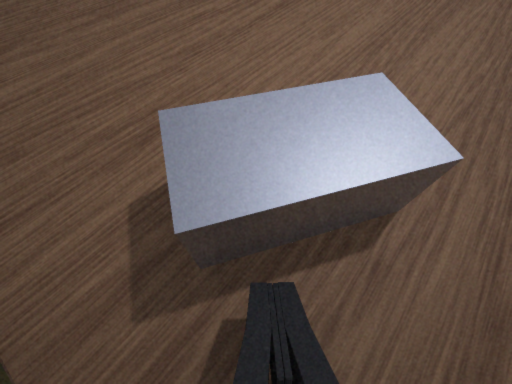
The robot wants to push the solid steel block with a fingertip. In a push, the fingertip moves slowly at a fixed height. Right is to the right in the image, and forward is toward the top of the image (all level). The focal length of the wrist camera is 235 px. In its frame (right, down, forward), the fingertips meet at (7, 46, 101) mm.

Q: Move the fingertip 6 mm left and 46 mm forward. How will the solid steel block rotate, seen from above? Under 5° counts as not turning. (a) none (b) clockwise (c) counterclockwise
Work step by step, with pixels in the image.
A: The push goes from (271, 300) to (256, 205).
In the image, it goes mostly up.
The center of mass is at (294, 167). Projected to the push's height, it's at (291, 177).
The push's line passes left of the center of mass.
Pushing up, left of the center of mass, turns it clockwise.
Answer: b

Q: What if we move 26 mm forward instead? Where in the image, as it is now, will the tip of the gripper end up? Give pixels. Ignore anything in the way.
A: (269, 242)

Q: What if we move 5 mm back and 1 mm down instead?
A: (271, 314)

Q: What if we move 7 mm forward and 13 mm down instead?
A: (268, 286)

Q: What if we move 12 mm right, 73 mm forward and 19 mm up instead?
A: (293, 141)

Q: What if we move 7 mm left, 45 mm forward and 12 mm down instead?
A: (254, 216)
